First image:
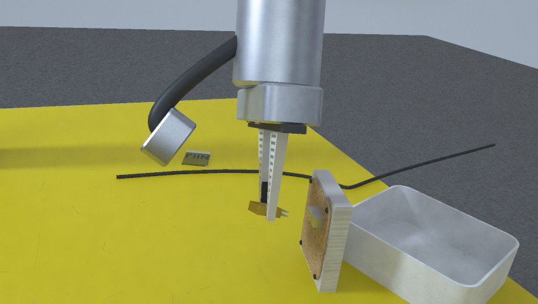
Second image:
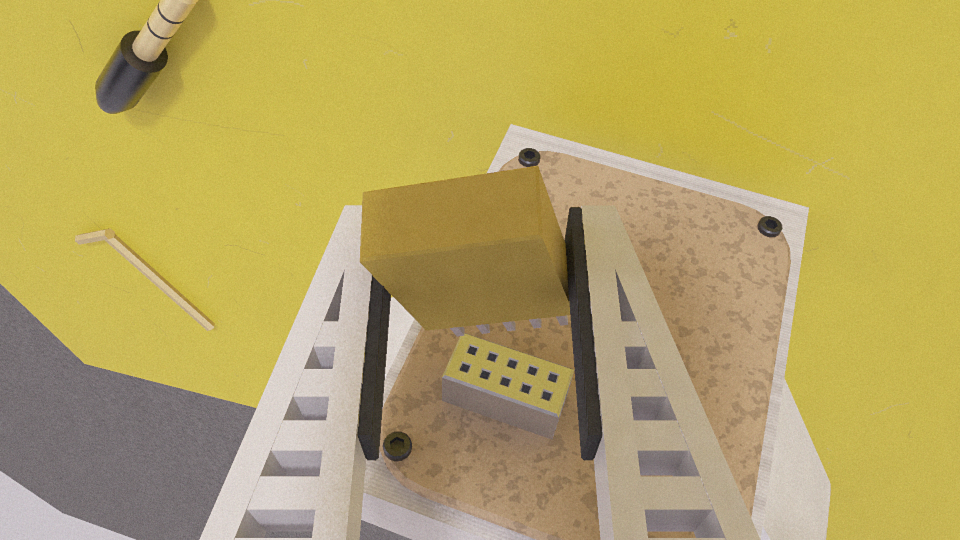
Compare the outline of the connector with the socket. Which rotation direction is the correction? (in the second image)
Clockwise
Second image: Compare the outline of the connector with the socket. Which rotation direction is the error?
Counterclockwise
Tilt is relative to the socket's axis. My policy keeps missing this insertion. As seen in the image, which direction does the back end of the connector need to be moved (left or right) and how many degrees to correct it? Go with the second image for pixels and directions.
Right, 14 degrees
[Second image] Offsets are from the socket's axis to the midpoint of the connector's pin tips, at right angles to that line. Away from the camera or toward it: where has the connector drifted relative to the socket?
Toward it
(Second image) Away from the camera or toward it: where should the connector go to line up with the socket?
Away from it
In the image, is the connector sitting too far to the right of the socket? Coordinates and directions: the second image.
No
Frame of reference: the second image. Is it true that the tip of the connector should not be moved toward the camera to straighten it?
No
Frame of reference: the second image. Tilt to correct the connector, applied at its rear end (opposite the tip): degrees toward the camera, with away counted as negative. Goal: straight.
-15°
